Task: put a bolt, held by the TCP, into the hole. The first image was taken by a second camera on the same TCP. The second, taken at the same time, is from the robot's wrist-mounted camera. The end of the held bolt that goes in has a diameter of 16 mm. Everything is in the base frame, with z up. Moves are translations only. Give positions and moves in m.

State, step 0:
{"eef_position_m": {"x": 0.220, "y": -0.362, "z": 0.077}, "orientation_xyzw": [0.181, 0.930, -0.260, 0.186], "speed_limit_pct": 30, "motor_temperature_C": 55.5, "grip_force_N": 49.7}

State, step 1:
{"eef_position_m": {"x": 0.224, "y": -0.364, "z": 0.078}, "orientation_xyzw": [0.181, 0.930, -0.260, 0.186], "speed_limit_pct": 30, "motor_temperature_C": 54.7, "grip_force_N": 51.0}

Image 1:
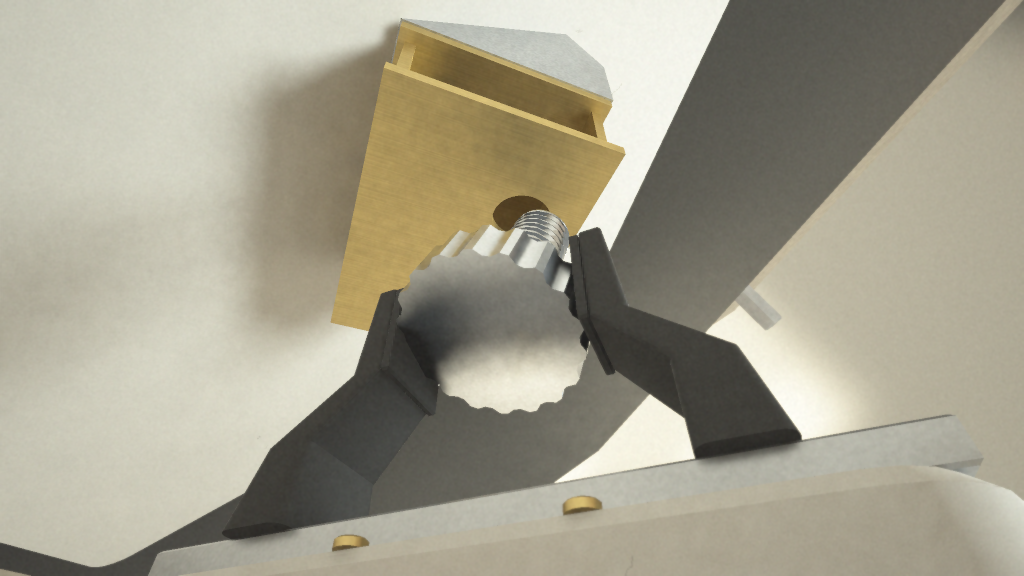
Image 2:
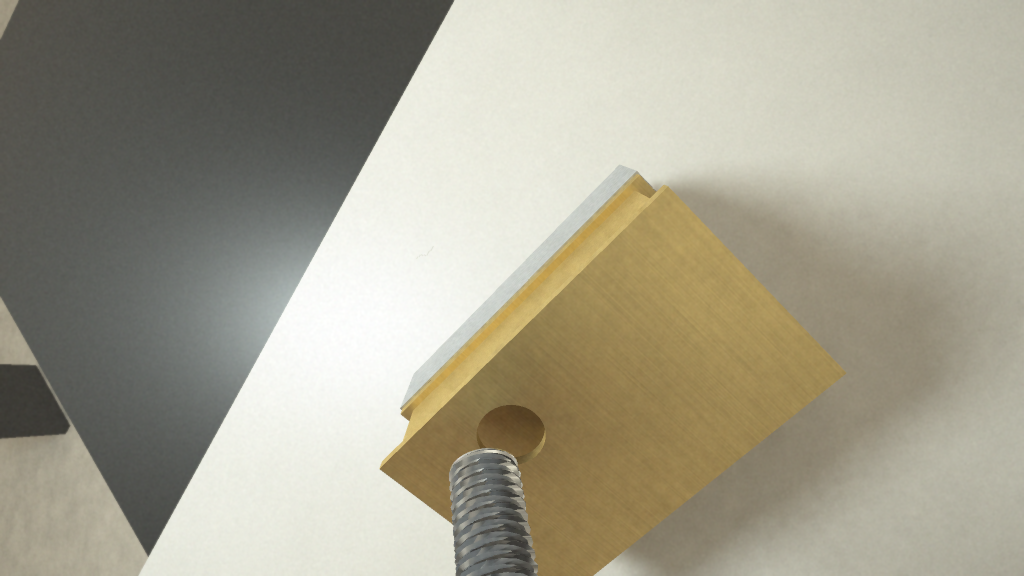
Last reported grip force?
51.0 N
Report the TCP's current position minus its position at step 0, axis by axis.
{"x": 0.004, "y": -0.002, "z": 0.001}
